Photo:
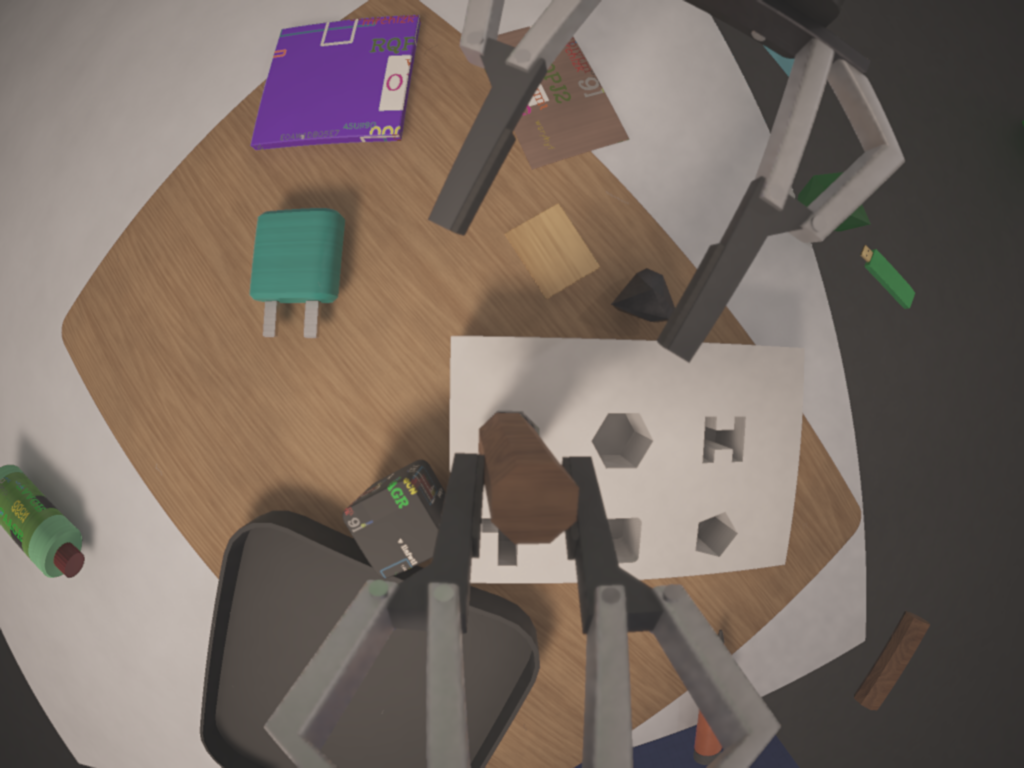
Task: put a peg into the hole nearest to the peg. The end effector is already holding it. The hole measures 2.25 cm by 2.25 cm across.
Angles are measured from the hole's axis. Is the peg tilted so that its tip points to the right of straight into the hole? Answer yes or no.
no
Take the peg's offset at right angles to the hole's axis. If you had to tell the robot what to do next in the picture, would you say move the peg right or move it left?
I'd say move it right.
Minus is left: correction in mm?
1.3 mm
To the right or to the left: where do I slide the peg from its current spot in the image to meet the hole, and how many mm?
To the right, 1.3 mm
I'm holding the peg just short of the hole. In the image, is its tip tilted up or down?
Up
